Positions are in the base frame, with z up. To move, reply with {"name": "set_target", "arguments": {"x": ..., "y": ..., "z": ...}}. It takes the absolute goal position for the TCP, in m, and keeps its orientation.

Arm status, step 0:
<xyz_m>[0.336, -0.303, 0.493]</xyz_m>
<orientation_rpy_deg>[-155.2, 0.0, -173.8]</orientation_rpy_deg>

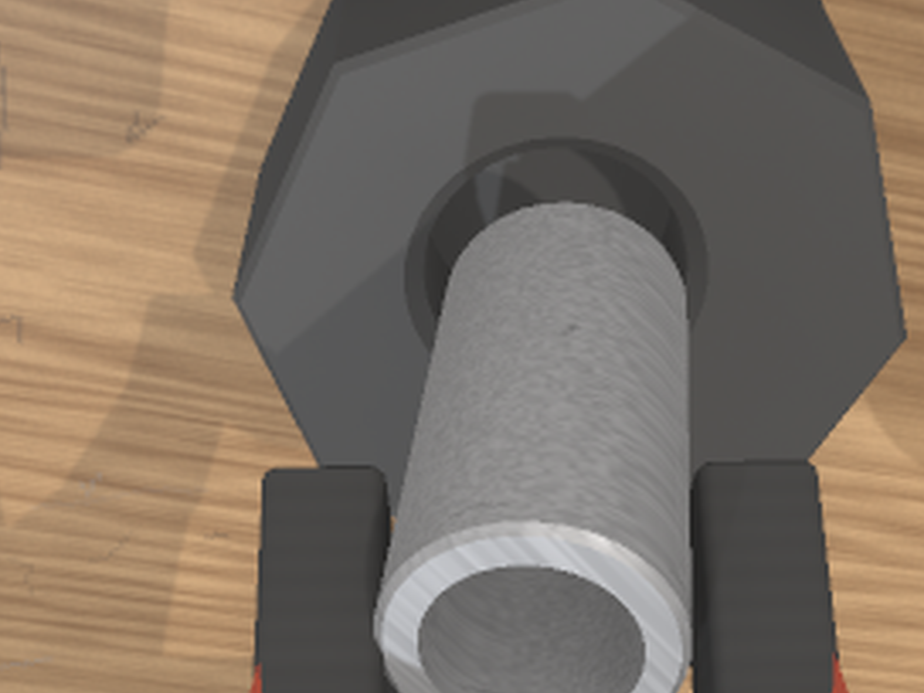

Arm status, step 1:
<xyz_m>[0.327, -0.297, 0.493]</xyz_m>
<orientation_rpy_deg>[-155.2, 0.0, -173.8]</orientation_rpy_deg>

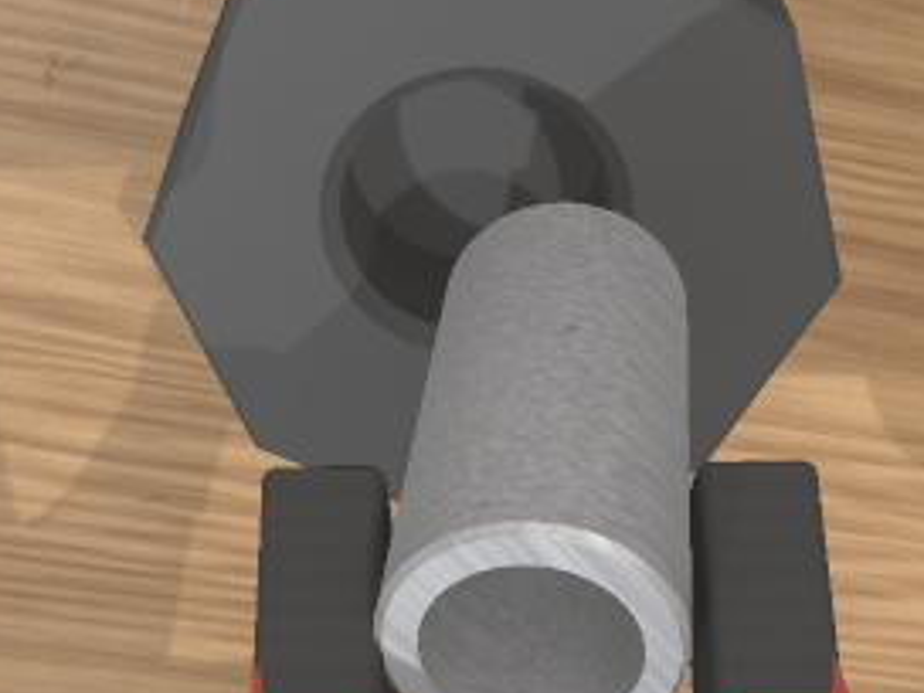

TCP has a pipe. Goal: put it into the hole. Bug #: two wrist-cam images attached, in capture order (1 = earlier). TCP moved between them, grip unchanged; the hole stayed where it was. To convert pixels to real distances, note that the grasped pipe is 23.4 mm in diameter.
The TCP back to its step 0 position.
{"name": "set_target", "arguments": {"x": 0.336, "y": -0.303, "z": 0.493}}
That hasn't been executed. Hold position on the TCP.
{"name": "set_target", "arguments": {"x": 0.327, "y": -0.297, "z": 0.493}}
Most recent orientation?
[-155.2, 0.0, -173.8]
